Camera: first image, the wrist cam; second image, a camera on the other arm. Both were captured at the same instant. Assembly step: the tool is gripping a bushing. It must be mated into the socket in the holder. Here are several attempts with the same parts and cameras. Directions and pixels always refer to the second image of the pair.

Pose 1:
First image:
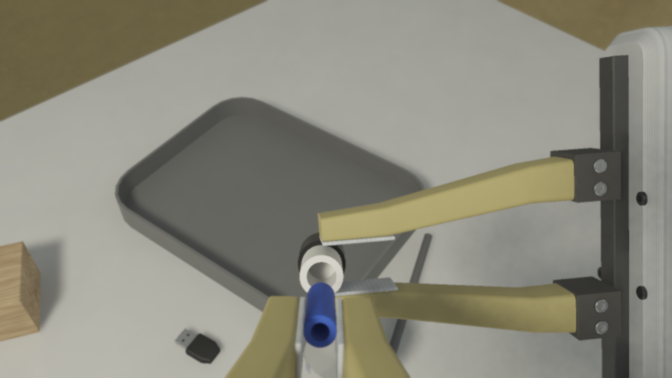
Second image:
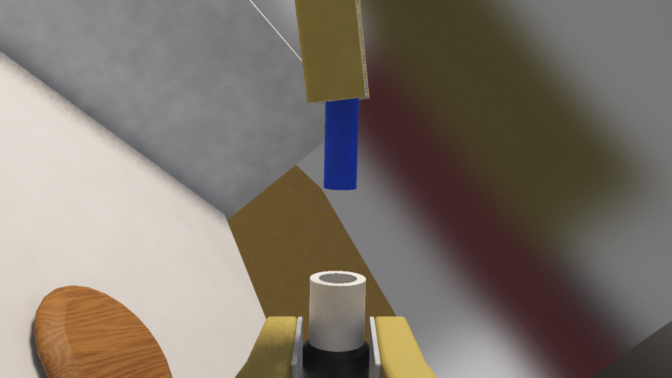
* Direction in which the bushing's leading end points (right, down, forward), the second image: [-0.02, 0.99, 0.12]

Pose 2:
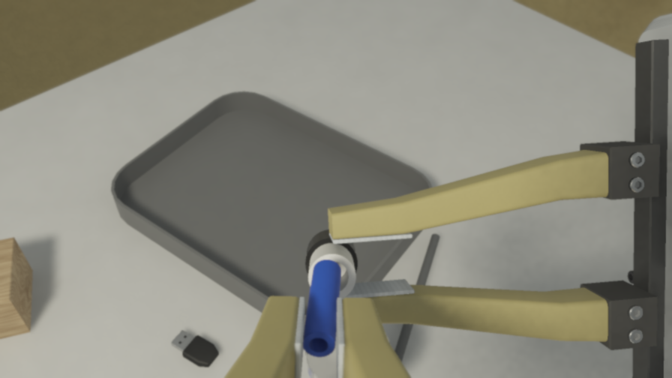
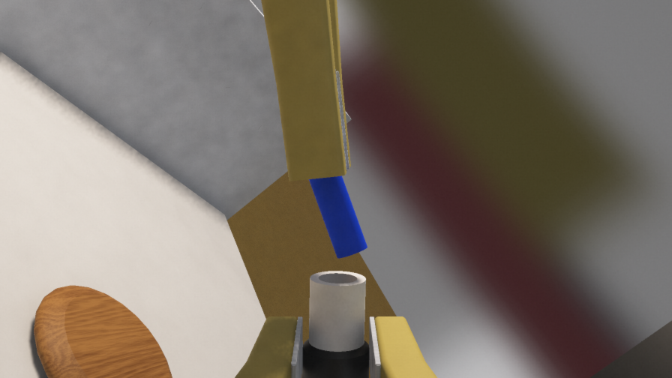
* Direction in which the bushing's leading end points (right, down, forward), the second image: [0.34, 0.94, 0.03]

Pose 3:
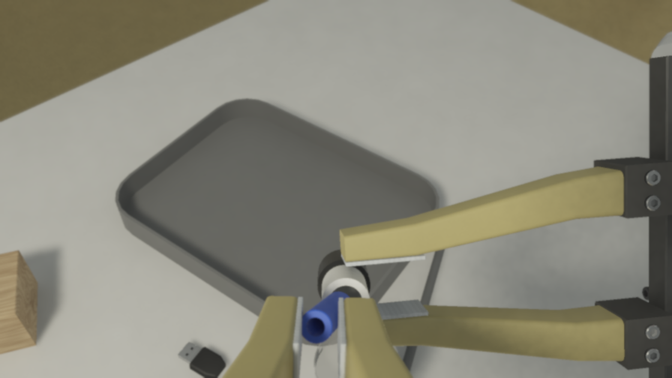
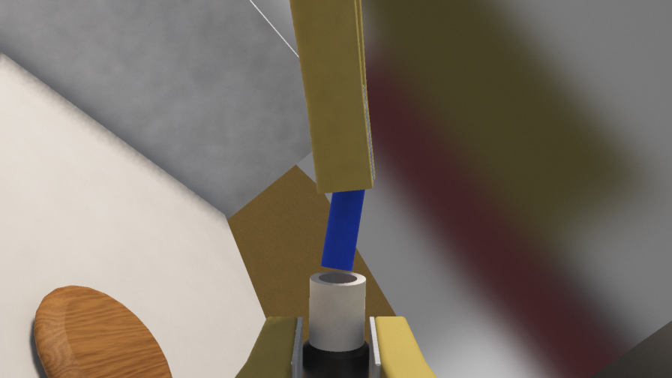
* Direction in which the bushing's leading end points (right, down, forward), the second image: [-0.16, 0.98, -0.07]

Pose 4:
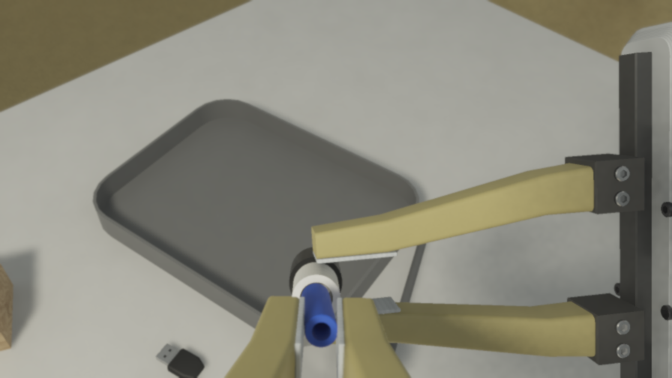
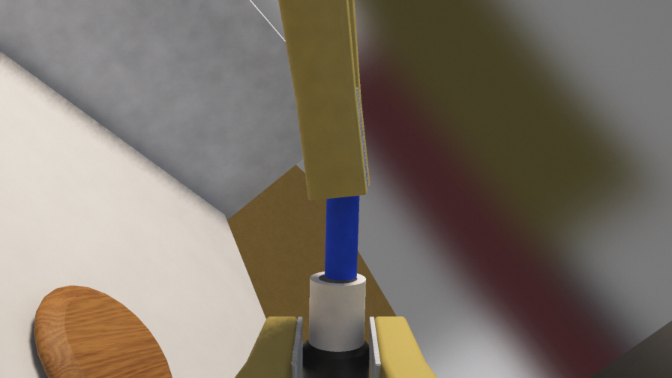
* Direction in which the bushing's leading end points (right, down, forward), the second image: [-0.03, 0.99, 0.16]

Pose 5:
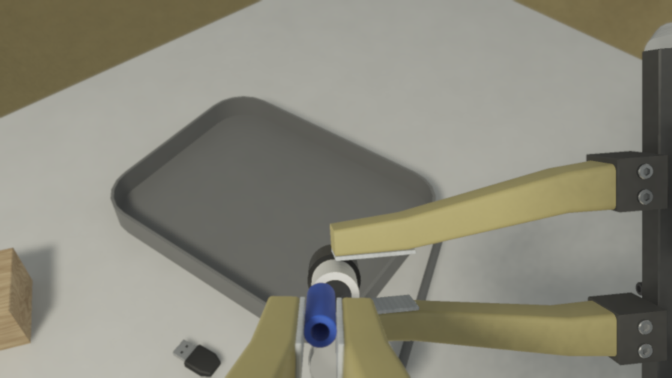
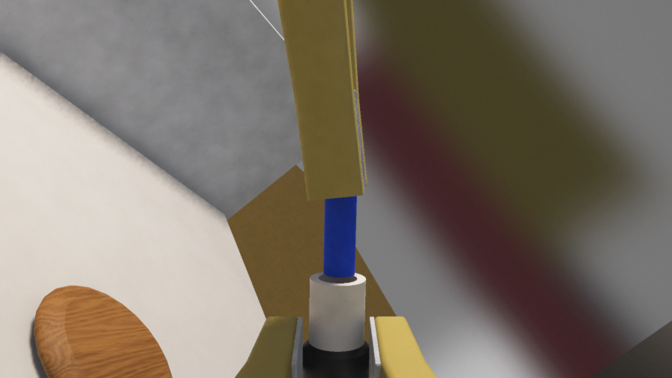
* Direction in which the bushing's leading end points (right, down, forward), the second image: [-0.02, 0.99, 0.12]

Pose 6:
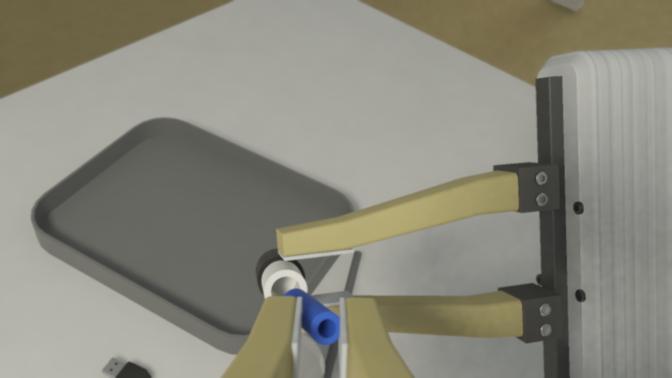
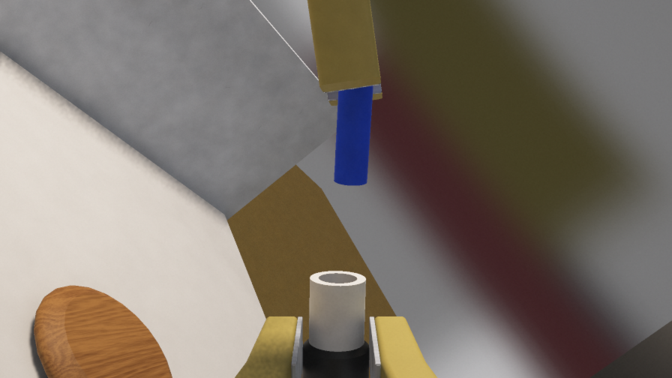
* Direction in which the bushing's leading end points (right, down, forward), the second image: [-0.05, 0.96, 0.27]
